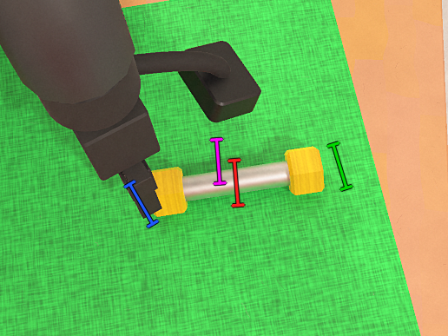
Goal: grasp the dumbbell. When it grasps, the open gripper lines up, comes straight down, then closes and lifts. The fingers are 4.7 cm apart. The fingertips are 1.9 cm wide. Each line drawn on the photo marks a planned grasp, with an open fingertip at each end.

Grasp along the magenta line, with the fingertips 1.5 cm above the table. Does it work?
No
